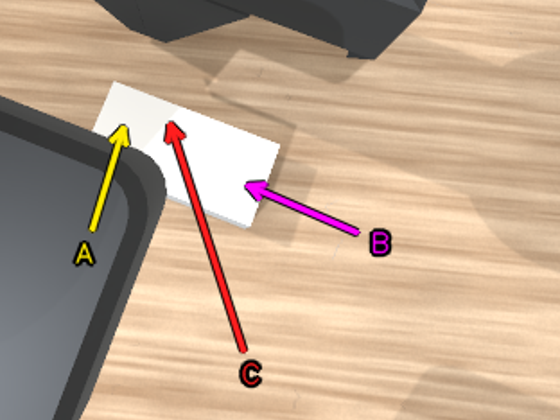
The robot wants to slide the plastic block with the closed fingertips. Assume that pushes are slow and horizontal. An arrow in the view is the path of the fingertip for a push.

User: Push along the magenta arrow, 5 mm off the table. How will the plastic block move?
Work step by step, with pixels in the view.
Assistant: The push goes from [356, 232] to [248, 185].
In the view, it goes mostly left.
The center of mass is at [180, 155].
The push's line passes through the center of mass.
Pushing left, through the center of mass, slides it with almost no turn.
Answer: It slides along with almost no turn.
